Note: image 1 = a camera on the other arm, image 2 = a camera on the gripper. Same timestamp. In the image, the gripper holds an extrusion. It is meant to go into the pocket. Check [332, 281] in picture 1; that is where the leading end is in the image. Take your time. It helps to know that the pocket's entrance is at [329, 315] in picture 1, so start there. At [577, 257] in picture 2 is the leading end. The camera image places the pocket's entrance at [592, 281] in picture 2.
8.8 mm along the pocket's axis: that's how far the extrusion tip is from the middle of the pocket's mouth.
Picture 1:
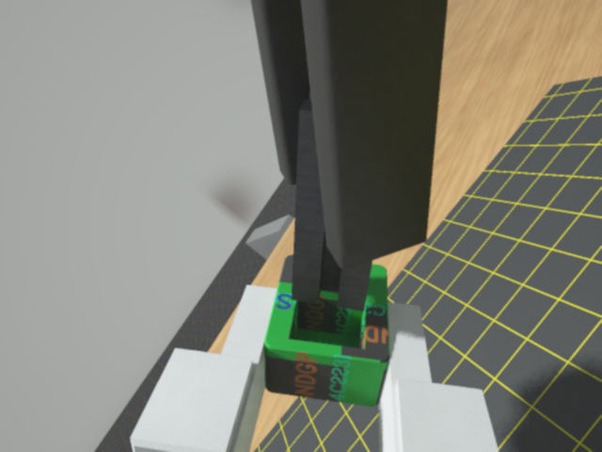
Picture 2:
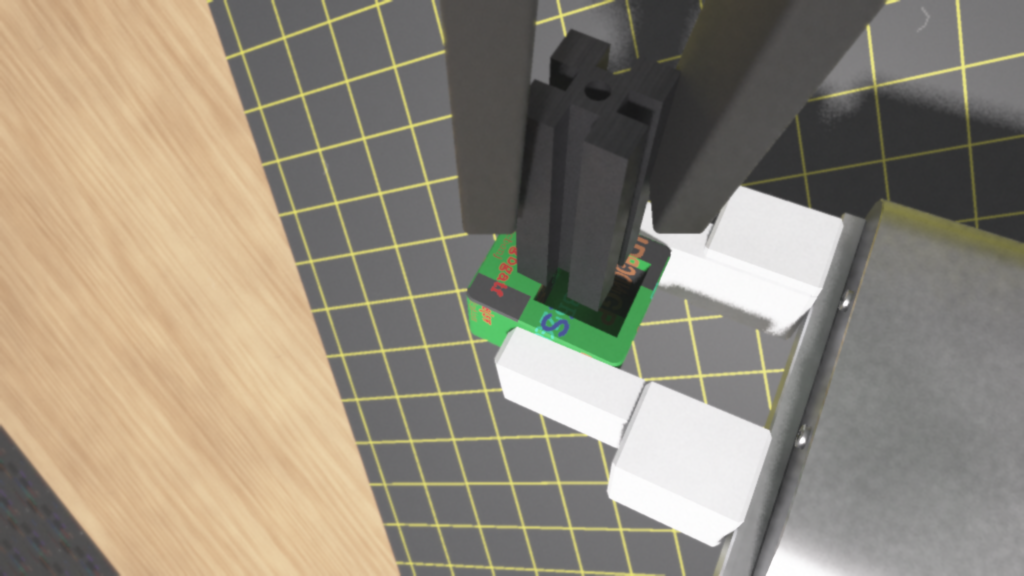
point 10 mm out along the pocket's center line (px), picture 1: [332, 290]
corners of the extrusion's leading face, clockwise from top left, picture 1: [304, 256], [368, 265], [364, 311], [291, 299]
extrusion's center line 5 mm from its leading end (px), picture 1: [333, 268]
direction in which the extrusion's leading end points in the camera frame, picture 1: [-0.04, 0.83, 0.56]
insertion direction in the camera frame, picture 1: [-0.04, 0.80, 0.60]
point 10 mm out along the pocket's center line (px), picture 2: [598, 261]
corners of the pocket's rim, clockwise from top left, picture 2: [570, 229], [651, 264], [616, 337], [533, 299]
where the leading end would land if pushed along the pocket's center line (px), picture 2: [573, 274]
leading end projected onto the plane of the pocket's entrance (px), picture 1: [329, 303]

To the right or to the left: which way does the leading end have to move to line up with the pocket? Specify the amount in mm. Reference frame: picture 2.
4.8 mm right

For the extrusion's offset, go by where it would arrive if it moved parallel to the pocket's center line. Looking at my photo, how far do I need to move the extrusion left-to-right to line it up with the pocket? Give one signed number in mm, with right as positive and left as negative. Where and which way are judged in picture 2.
+4.8 mm

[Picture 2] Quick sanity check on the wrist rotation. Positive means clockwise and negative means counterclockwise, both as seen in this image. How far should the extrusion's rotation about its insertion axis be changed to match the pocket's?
-3°

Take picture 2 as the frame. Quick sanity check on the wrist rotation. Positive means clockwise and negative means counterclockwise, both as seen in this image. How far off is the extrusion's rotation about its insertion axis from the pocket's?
3°

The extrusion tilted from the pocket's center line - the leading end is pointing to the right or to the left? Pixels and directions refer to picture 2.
right

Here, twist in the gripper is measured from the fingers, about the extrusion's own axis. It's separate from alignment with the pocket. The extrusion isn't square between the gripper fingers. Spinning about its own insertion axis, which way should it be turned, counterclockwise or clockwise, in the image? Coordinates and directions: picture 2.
counterclockwise

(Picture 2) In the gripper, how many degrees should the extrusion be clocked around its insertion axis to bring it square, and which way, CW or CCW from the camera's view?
31° CCW

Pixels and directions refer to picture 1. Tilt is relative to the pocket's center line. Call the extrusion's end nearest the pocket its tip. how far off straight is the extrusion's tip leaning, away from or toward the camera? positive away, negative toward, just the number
-3°
